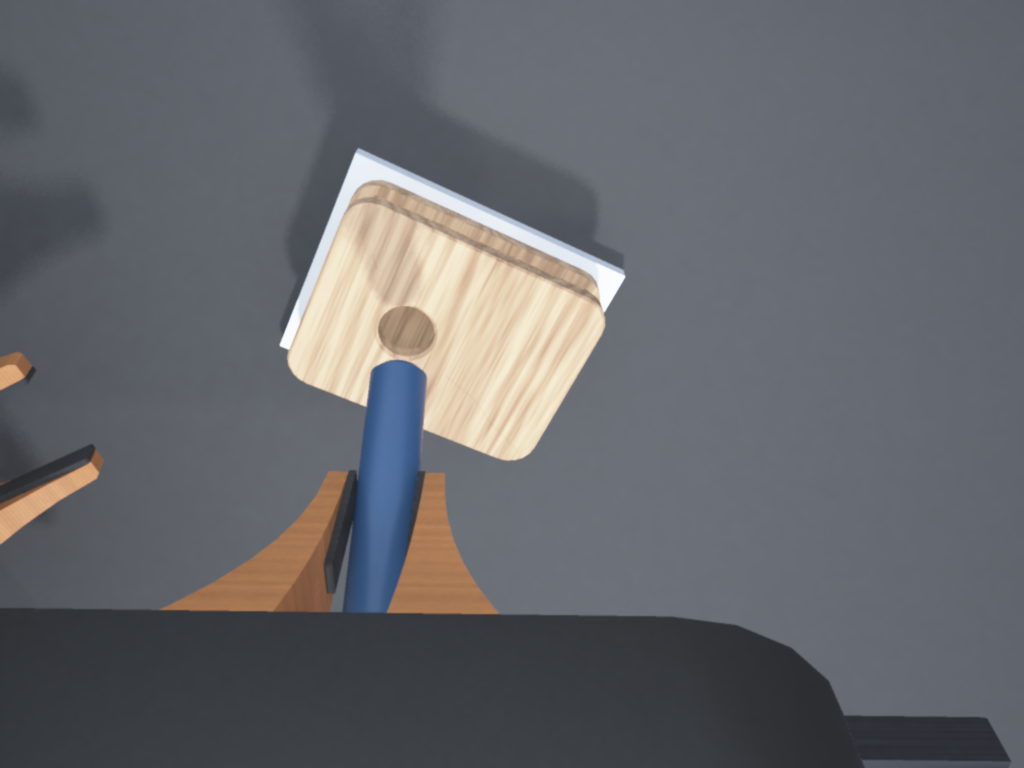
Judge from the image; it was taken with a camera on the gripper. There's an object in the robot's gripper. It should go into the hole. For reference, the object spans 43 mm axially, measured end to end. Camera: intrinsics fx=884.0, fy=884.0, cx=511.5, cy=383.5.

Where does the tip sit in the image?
(399, 371)
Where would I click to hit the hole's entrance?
(405, 333)
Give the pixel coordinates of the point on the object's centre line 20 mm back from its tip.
(388, 483)
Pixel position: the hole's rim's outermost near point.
(411, 308)
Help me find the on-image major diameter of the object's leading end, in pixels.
44 px
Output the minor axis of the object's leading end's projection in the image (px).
23 px
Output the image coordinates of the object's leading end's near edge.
(403, 360)
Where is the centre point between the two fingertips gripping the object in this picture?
(388, 483)
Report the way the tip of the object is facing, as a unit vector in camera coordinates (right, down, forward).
[0.02, -0.86, 0.52]
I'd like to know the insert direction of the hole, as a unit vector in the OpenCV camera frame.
[0.00, -0.50, 0.86]
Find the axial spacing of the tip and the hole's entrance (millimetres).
11 mm
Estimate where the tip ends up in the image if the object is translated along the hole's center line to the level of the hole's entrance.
(406, 339)
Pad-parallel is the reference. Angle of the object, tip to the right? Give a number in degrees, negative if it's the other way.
0
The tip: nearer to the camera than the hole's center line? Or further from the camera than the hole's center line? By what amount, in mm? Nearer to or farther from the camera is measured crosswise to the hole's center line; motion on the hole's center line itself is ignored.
Further, 1 mm
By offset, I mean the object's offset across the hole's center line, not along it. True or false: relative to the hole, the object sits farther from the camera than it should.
True
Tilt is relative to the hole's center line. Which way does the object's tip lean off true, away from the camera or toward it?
Toward
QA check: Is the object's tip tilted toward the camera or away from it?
The tip is tilted 28° toward the camera.
